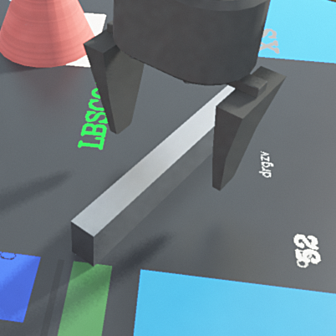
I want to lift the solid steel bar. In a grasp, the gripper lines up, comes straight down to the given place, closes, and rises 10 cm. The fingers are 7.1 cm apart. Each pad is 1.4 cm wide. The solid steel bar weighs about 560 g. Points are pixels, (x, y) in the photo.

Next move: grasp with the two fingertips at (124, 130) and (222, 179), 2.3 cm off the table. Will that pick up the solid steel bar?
Yes.
